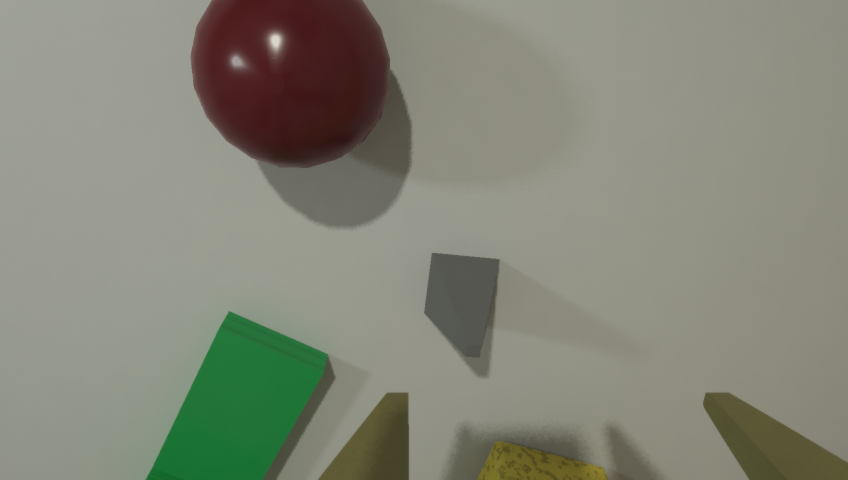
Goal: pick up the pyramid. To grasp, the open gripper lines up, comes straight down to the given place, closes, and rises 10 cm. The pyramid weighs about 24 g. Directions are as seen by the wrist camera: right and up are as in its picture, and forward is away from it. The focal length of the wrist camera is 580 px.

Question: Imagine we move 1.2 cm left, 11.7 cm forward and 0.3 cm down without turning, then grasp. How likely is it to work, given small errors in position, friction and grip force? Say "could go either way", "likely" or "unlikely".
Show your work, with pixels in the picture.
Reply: Open fingertips: [388, 332] and [549, 333]
Their height above the table: 4.1 cm
Way in: clear.
The fingers overlap it by 1.8 cm from their tips.
Width at the pads: 1.3 cm
Once gripped, the pads press on it about 15° from head-on.
Weight: about 24 g
Center of mass: [464, 303], 0.3 cm horizontally from the middle of where it's gripped
The pads can hold that.
Answer: likely

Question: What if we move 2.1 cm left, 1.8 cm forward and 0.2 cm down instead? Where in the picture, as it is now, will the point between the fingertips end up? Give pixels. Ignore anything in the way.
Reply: [465, 388]

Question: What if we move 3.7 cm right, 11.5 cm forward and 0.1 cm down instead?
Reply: [582, 328]

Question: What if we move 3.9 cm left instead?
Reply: [391, 398]

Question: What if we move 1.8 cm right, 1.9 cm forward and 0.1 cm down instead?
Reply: [609, 381]
